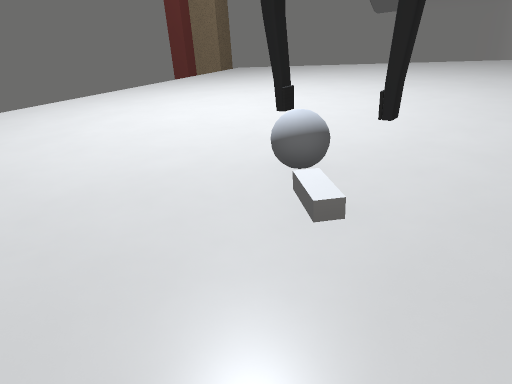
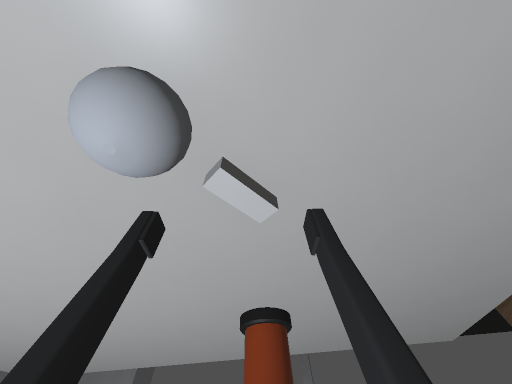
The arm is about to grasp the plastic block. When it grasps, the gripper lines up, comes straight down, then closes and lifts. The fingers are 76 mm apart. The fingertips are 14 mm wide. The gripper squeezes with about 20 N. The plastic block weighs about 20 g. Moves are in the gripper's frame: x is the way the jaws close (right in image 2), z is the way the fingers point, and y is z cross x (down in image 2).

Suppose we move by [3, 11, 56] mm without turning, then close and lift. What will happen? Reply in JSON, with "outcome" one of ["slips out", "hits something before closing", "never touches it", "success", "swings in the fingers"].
{"outcome": "success"}

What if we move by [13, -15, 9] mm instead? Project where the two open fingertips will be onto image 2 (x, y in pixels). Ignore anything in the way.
[185, 186] and [329, 184]

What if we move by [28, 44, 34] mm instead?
[228, 227] and [322, 225]

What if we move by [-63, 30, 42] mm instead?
[112, 209] and [208, 207]

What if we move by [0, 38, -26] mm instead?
[166, 303] and [304, 300]
